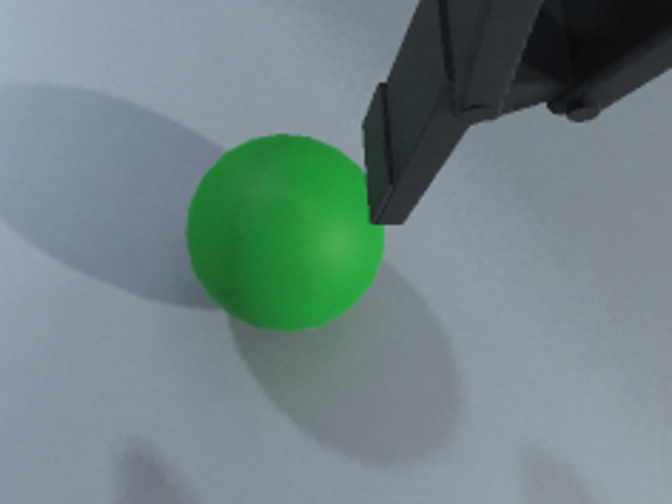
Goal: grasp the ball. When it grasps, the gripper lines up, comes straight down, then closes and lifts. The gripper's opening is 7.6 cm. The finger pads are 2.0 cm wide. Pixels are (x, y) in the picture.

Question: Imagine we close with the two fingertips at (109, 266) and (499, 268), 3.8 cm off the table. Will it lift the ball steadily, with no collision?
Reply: No.
